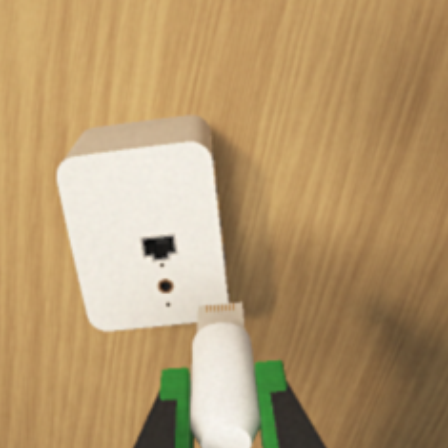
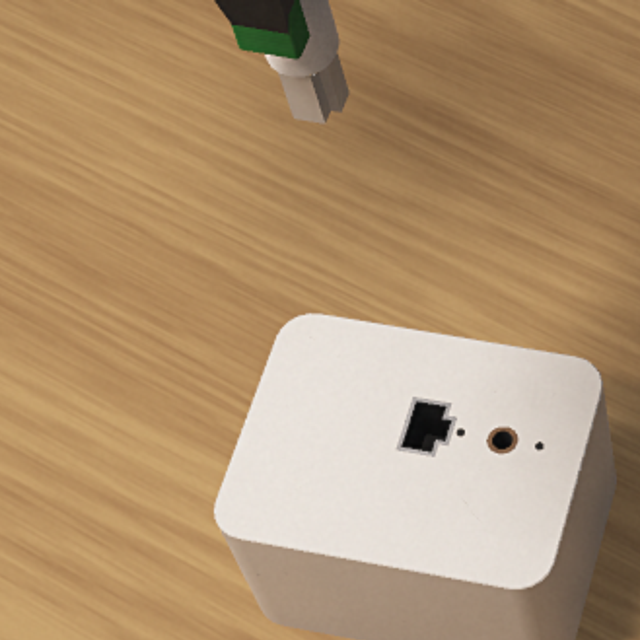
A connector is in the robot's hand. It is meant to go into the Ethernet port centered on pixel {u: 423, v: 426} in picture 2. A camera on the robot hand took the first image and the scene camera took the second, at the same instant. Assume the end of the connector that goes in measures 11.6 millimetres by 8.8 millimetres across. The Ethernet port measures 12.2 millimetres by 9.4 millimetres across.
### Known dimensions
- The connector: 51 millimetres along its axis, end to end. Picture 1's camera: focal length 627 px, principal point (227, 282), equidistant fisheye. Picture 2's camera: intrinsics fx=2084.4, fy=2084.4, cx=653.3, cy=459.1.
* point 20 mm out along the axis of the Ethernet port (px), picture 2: (410, 380)
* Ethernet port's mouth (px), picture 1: (158, 245)
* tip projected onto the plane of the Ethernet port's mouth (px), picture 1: (214, 203)
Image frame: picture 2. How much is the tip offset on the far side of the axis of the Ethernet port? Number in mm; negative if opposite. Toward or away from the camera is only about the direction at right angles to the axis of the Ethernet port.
28.4
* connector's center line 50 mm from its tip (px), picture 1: (225, 442)
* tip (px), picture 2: (319, 99)
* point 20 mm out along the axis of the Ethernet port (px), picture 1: (155, 268)
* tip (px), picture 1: (220, 314)
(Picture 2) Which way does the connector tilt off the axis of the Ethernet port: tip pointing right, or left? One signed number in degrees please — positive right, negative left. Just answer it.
1
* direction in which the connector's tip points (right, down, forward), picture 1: [-0.03, -0.46, 0.89]
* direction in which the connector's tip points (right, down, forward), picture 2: [0.06, 0.48, 0.87]
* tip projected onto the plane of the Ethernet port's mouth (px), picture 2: (388, 327)
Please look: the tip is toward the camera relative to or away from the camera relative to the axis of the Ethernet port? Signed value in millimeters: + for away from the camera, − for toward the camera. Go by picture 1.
-19.3
